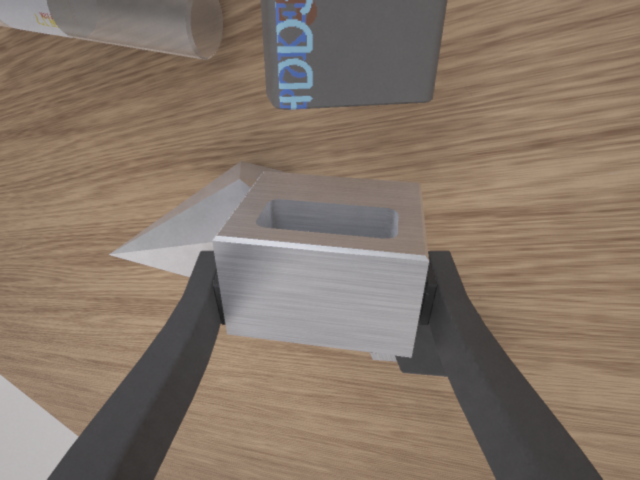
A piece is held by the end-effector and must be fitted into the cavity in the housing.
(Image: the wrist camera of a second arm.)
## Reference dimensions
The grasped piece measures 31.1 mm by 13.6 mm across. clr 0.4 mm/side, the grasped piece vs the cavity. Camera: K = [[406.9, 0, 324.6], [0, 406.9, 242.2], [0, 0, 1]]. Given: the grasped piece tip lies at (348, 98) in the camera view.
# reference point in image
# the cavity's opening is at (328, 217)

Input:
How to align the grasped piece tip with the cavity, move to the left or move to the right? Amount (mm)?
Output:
left, 3.5 mm
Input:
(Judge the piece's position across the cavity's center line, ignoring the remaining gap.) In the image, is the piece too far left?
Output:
No
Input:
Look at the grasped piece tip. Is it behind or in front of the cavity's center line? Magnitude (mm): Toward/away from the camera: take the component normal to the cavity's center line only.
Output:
in front, 0.2 mm
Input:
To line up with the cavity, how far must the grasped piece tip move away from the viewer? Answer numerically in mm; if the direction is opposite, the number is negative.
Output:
0.2
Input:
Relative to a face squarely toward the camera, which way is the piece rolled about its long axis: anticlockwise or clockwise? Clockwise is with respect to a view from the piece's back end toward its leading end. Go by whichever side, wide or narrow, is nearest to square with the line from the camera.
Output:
anticlockwise
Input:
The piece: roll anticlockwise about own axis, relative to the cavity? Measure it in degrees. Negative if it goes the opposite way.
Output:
23
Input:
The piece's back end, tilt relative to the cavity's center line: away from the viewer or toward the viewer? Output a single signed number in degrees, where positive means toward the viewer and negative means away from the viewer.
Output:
0
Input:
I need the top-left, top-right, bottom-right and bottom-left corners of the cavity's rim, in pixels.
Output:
(269, 198), (398, 208), (398, 239), (252, 226)
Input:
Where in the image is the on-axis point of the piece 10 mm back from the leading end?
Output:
(351, 41)
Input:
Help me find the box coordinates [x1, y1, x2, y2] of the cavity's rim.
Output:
[252, 198, 398, 239]
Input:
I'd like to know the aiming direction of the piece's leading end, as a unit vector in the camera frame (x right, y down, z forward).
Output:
[-0.01, 0.85, 0.53]
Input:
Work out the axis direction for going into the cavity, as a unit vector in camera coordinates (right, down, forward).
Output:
[-0.01, 0.85, 0.53]
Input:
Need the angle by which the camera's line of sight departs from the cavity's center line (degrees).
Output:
61°
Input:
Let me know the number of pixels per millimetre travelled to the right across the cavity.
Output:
4.3
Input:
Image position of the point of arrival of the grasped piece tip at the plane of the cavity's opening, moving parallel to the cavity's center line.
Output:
(343, 218)
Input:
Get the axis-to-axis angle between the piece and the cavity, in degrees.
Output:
0°
